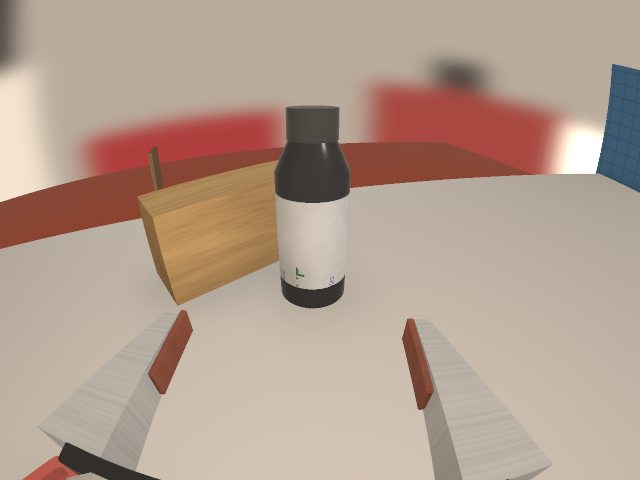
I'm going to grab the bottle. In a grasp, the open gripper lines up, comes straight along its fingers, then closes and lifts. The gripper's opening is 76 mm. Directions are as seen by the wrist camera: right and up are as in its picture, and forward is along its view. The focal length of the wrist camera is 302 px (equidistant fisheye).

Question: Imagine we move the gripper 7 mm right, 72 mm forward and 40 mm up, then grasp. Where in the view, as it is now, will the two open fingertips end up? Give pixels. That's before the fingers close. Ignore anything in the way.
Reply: [251, 220] and [383, 222]

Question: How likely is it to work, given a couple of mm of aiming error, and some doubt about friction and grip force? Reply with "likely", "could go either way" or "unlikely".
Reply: likely
